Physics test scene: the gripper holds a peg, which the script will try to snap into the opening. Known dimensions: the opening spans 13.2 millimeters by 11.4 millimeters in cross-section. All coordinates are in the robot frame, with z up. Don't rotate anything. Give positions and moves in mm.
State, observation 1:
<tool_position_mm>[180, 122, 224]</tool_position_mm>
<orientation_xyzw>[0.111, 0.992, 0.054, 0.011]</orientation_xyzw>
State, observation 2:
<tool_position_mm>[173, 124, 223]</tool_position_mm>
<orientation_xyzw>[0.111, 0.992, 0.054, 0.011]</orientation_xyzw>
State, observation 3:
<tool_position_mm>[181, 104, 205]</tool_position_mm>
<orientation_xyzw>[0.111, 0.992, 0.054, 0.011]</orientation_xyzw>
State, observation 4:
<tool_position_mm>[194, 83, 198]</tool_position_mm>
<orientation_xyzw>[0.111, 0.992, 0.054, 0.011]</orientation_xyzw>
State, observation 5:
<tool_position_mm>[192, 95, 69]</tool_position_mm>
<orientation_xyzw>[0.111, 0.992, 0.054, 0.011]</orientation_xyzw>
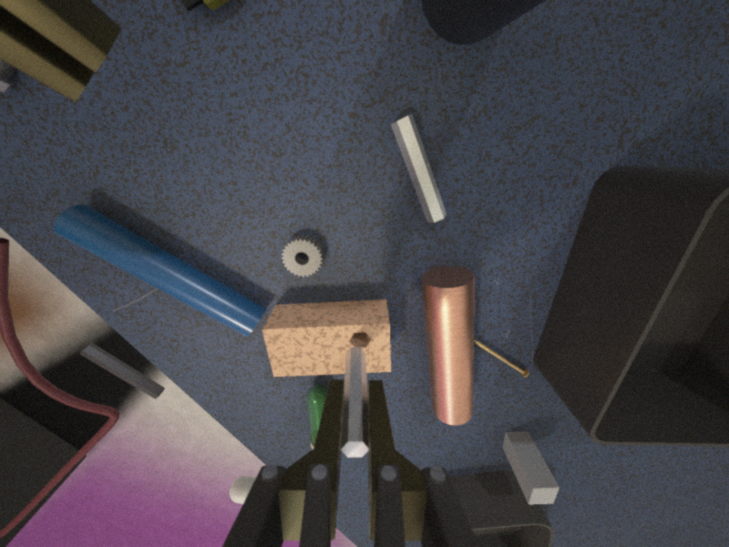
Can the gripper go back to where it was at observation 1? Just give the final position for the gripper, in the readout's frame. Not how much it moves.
[180, 122, 224]

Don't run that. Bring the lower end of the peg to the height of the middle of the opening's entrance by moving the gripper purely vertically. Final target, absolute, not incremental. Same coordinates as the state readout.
[192, 95, 60]

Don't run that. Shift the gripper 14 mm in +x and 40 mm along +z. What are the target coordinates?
[206, 95, 109]
